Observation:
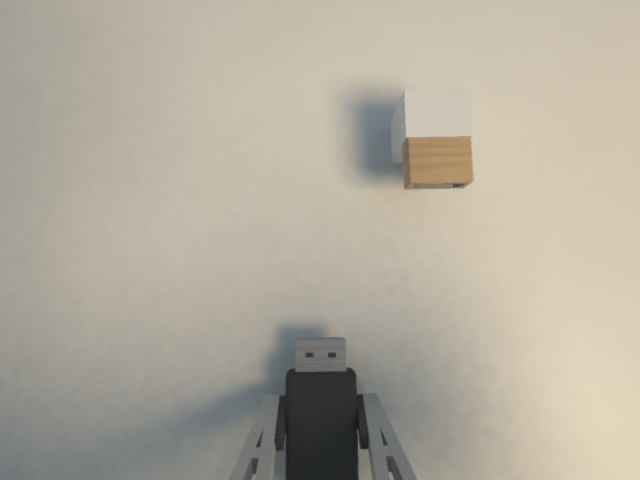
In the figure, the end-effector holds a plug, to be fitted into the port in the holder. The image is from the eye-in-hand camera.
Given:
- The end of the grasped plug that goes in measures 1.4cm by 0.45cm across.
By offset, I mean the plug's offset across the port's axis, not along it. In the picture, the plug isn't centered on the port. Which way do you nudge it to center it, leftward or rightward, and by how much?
Rightward, 33.7 mm

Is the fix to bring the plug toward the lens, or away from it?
Toward the lens, 3.7 mm.
